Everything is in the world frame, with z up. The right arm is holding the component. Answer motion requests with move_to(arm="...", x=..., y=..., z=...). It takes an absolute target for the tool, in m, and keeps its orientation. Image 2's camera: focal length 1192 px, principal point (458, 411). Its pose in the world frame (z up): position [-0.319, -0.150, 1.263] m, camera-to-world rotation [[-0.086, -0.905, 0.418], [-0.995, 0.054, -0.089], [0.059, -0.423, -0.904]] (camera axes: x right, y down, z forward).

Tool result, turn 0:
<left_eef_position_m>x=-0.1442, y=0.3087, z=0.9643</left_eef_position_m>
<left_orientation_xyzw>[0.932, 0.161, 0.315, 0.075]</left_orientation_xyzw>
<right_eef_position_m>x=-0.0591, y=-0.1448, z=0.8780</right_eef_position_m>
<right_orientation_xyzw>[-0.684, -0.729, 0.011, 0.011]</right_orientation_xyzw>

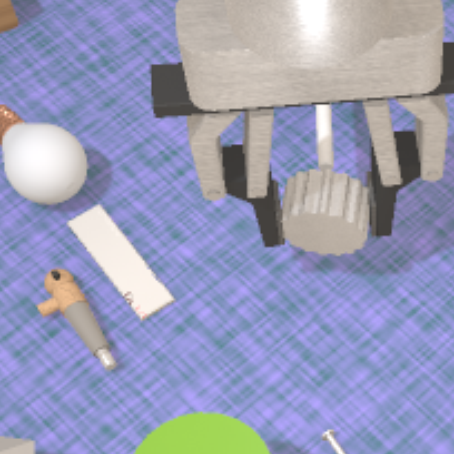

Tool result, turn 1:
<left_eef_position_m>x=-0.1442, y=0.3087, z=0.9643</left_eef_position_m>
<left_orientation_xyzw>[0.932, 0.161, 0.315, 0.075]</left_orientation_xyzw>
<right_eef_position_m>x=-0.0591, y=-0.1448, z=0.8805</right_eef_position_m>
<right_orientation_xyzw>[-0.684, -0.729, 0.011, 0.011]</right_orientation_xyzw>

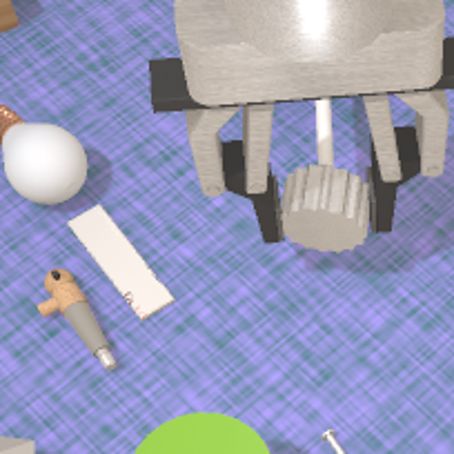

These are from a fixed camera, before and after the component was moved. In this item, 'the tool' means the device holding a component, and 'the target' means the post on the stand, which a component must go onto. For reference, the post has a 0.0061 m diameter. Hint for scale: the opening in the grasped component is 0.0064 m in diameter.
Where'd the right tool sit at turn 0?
x=-0.0591, y=-0.1448, z=0.8780
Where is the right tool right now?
x=-0.0591, y=-0.1448, z=0.8805
